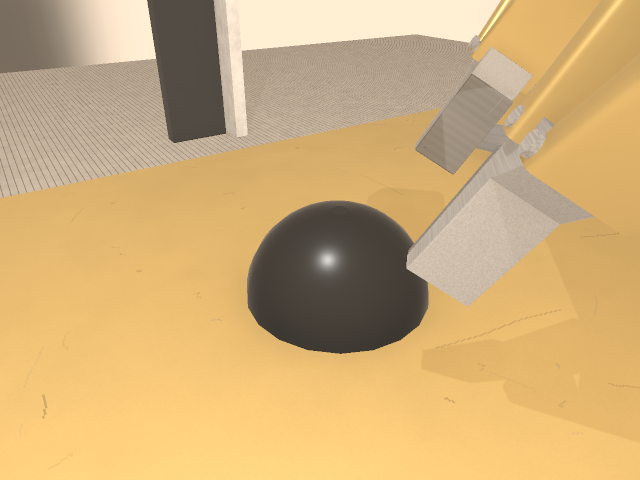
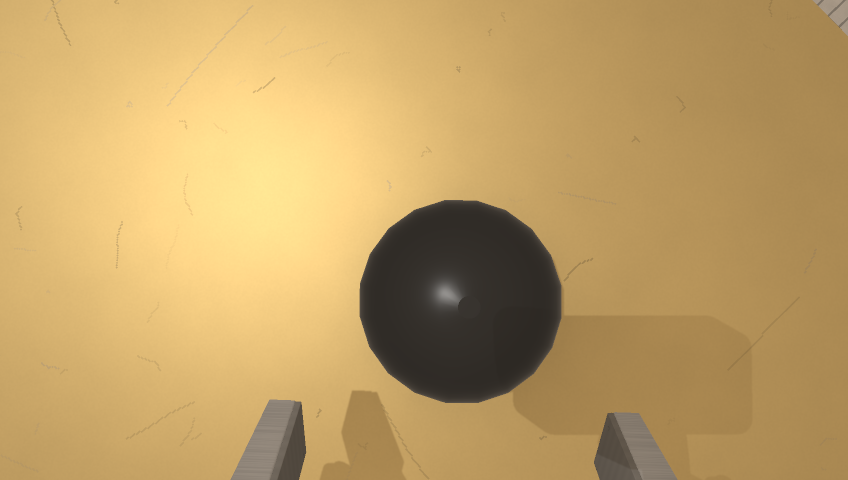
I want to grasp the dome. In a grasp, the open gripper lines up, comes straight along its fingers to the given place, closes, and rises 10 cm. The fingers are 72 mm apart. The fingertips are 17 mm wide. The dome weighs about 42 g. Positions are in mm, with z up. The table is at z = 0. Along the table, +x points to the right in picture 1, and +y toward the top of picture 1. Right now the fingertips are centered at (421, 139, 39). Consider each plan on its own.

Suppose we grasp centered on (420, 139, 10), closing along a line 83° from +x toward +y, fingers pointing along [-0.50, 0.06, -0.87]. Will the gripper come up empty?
Yes

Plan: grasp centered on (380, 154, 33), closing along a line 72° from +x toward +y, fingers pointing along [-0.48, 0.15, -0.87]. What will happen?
It slips out as the fingers close.

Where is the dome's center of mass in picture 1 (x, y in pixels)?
(337, 262)

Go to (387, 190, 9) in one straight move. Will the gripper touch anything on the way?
Yes

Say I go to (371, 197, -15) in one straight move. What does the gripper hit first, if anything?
The dome
